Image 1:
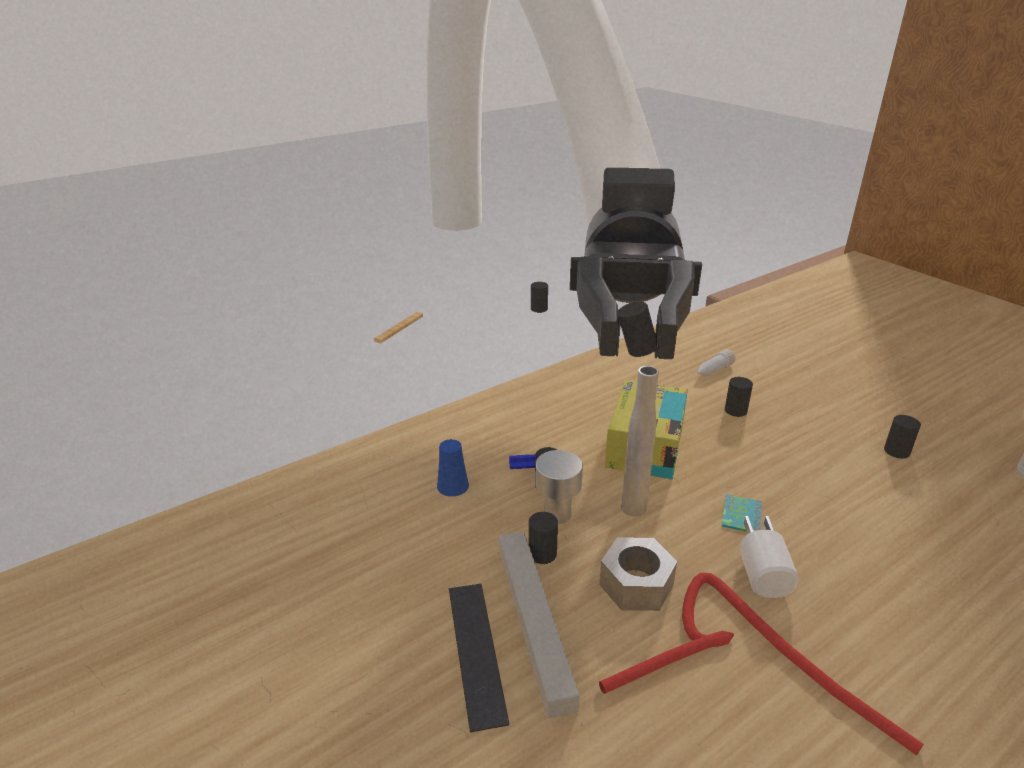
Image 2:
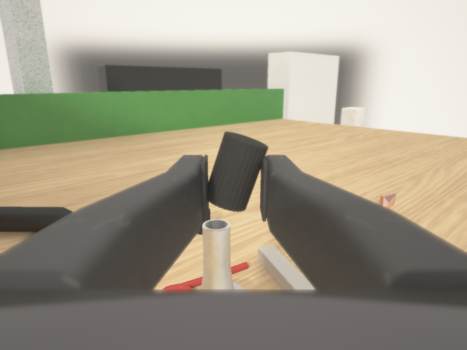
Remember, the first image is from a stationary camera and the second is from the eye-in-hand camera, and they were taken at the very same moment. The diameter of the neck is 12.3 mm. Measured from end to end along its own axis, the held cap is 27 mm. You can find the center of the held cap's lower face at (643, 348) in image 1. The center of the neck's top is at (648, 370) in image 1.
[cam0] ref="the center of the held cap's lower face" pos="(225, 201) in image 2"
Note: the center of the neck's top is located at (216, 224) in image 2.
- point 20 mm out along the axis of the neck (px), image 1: (651, 341)
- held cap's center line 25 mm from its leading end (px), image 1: (633, 312)
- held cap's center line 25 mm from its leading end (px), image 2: (244, 144)
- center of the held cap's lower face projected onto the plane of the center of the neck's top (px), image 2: (225, 228)
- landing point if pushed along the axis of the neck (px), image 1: (641, 366)
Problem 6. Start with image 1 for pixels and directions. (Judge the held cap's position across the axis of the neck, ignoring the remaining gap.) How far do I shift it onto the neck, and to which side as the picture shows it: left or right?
4.4 mm to the right
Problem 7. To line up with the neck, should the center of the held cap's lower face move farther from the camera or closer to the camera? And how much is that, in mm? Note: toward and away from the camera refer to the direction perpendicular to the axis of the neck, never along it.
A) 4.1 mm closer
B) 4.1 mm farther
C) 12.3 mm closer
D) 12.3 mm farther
A
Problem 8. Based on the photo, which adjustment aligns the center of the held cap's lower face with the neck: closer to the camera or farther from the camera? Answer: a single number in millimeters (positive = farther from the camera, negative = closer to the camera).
-4.1
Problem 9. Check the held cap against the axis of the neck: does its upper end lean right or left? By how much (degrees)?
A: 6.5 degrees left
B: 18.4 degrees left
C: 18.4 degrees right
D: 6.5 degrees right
B
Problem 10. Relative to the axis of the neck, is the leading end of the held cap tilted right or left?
right
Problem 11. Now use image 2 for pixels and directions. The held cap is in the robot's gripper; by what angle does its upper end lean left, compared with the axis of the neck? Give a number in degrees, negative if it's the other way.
-18.4
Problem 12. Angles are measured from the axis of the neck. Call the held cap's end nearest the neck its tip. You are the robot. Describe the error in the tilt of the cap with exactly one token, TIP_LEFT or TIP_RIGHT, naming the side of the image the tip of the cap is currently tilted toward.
TIP_LEFT
